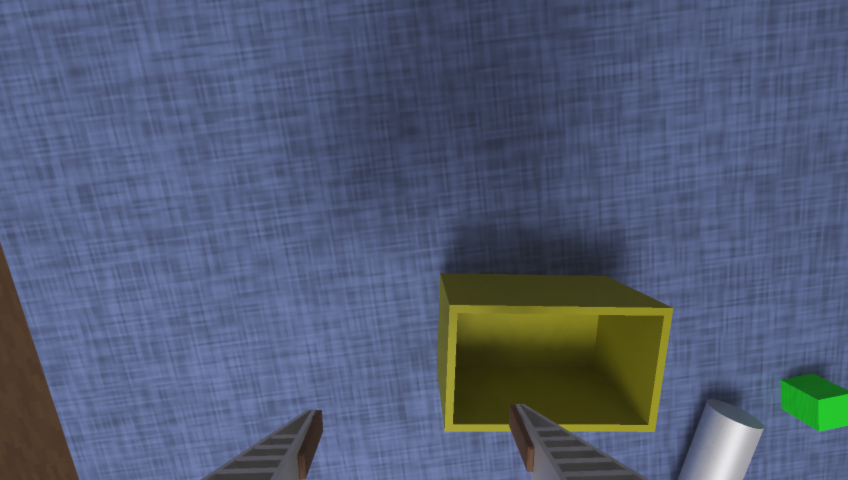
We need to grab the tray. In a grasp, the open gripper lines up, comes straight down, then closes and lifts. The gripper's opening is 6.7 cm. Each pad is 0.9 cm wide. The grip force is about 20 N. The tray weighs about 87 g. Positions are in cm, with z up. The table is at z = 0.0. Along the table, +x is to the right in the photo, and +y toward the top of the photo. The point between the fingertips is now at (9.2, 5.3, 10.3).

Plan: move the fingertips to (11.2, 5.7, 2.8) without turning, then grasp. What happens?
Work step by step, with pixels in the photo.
Open fingertips: (391, 324) and (508, 321)
Their height above the table: 2.8 cm
Way in: clear.
The fingers overlap it by 3.1 cm from their tips.
Width at the pads: 0.3 cm
Once gripped, the pads press on it head-on.
Weight: about 87 g
Center of mass: (532, 339), 5.4 cm horizontally from the middle of where it's gripped
The pads can hold that.
Answer: It's held firmly, and lifts cleanly.

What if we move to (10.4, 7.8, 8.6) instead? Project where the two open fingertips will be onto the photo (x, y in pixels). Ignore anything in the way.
(361, 334) and (528, 330)

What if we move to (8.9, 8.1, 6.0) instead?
(337, 305) and (479, 302)
